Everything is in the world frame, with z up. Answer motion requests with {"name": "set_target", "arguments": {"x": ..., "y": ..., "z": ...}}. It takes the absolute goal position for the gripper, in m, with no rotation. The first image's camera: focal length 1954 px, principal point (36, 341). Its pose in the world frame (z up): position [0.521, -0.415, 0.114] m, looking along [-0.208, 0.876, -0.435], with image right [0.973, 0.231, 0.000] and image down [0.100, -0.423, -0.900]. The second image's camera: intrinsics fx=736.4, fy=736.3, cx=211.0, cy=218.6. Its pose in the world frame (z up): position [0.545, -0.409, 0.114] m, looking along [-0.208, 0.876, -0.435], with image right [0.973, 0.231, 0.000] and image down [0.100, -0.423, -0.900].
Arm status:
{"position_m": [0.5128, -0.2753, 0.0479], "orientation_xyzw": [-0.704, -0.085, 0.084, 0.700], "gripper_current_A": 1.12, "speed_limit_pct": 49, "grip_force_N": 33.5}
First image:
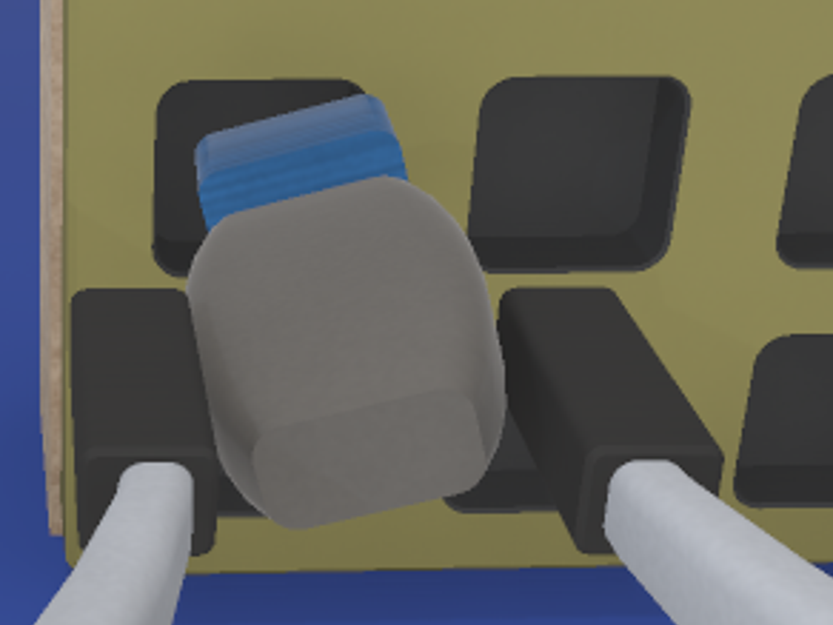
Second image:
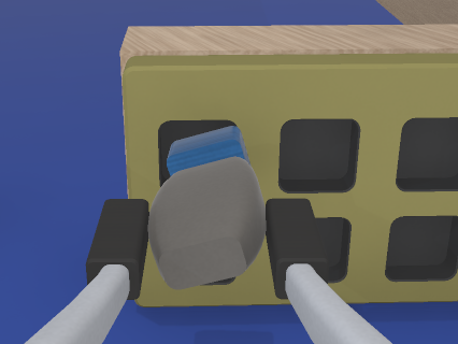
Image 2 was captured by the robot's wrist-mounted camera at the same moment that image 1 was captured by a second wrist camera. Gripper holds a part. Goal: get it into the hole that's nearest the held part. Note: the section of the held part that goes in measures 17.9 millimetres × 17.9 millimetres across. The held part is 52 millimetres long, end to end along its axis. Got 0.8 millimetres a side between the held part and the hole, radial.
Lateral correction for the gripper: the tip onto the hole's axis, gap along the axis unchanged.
{"name": "set_target", "arguments": {"x": 0.5093, "y": -0.2763, "z": 0.0477}}
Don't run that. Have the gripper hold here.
{"name": "set_target", "arguments": {"x": 0.5128, "y": -0.2753, "z": 0.0479}}
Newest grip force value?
33.5 N
